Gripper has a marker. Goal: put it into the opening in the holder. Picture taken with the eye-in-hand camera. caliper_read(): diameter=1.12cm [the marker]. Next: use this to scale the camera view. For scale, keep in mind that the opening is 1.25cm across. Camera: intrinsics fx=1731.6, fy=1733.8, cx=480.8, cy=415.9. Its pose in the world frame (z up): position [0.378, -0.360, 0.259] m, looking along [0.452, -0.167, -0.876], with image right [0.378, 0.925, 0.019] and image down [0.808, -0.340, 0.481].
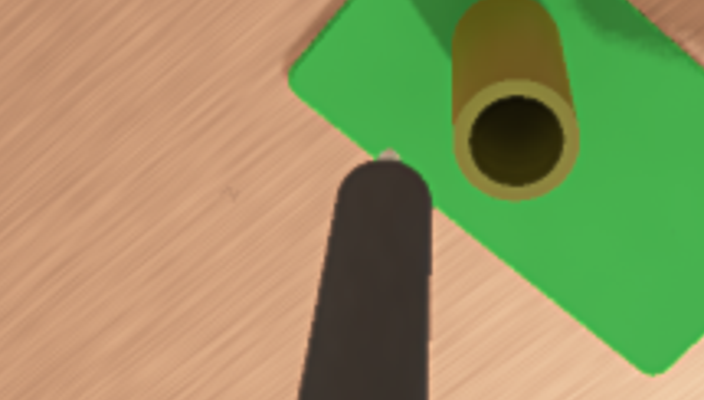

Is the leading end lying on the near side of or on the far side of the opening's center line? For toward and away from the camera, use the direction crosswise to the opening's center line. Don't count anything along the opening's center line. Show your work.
Leading end at (389, 152), opening at (516, 141)
Gap along the axis ≈ 7.1 mm
Pushed straight in, it lands at (391, 133)
Its miss has a component of 9.3 px to the near side
Scale that way ≈ 7.34 px/mm
Offset = 9.3 / 7.34 = 1.3 mm
Answer: near side

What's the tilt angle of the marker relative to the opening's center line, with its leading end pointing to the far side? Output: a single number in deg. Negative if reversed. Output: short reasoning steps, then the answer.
Leading end at (389, 152)
50 mm back along its center line: (374, 293)
If it were straight, that would be at (376, 325)
The difference has a component of 31.5 px to the near side
At about 9.03 px/mm, that's 31.5 / 9.03 = 3.5 mm
Its tail end leans asin(3.5 / 50) = 4° that way, so its leading end points to the far side
Answer: 4

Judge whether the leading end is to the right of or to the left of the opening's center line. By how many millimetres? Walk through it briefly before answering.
Leading end at (389, 152), opening at (516, 141)
Gap along the axis ≈ 7.1 mm
Pushed straight in, it lands at (391, 133)
Its miss has a component of 125.0 px left
Scale that way ≈ 7.68 px/mm
Offset = 125.0 / 7.68 = 16.3 mm
Answer: 16.3 mm left

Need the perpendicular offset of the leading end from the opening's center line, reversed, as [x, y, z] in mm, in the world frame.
[7.2, 14.6, 0.0]

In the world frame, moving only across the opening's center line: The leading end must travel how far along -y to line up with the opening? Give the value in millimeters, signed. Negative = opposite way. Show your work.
Move right ≈ 16.3 mm, along [0.37, 0.93, 0.00]
Move to the far side ≈ 1.3 mm, along [0.93, -0.37, 0.00]
y: 16.3 × 0.93 + 1.3 × -0.37 = 14.7 mm
Answer: -14.7

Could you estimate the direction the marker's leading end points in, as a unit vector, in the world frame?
[0.06, -0.03, -1.00]
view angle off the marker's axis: 16°
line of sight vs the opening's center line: 20°
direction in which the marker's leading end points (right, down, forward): [-0.02, -0.42, 0.91]
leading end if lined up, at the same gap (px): (518, 160)
